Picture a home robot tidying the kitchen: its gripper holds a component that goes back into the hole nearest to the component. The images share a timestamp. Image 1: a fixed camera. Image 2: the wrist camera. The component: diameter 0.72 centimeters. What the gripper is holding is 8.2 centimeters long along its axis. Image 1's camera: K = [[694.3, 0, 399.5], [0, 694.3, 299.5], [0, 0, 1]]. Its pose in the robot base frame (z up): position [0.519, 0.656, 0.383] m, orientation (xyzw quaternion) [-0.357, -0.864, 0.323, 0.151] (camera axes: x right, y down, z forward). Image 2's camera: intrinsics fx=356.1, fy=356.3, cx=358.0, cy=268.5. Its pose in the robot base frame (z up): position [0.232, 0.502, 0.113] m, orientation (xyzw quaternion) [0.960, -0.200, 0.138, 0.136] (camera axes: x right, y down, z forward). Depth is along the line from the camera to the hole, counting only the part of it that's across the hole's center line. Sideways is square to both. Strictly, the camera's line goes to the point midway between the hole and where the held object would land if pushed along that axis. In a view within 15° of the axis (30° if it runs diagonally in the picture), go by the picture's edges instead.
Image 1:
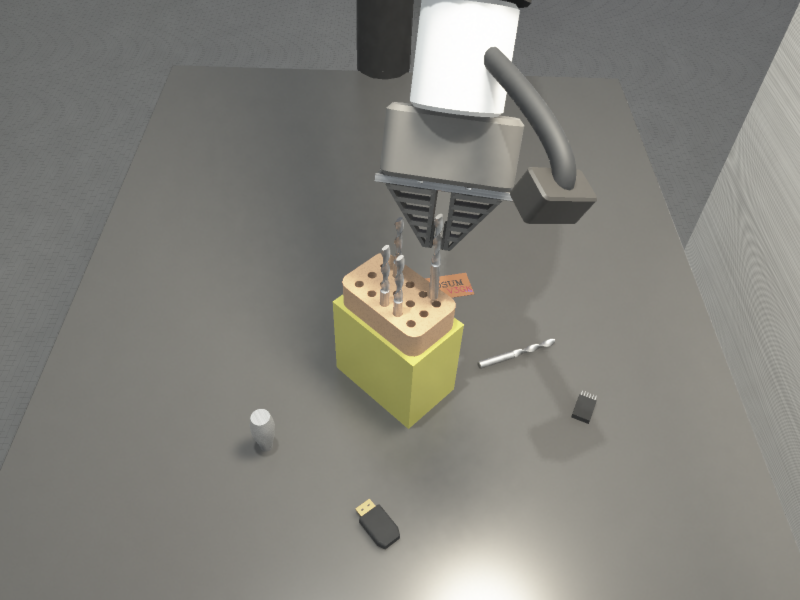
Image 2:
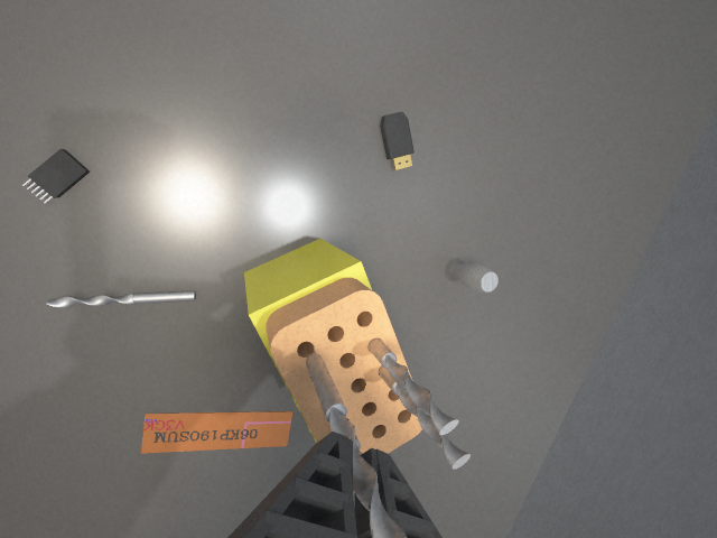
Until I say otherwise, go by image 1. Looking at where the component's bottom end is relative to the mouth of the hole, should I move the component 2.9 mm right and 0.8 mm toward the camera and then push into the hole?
No. Swing the component's rear end 2° toward the camera, pivoting on its leading end. Then make that move, and guide it straight in.
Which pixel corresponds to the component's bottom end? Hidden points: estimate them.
(433, 297)
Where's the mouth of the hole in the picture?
(436, 303)
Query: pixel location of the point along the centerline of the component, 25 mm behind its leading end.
(435, 274)
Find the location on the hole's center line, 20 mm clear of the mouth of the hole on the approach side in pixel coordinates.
(438, 286)
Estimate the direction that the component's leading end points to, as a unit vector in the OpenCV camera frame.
[-0.01, 0.69, 0.72]
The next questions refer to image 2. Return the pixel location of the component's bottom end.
(313, 360)
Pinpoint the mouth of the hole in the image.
(305, 349)
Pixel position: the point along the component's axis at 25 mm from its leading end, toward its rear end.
(328, 394)
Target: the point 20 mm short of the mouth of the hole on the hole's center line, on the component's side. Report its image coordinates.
(315, 371)
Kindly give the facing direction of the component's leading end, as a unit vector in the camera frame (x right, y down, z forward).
[-0.32, -0.25, 0.91]
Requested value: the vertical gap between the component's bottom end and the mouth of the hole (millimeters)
6.7
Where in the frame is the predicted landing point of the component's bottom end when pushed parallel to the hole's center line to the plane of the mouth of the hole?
(310, 353)
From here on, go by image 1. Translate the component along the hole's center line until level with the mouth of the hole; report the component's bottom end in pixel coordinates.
(432, 302)
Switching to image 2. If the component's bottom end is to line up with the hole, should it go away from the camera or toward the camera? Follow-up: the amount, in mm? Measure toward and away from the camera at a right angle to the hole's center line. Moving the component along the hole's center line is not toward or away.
2.7 mm toward
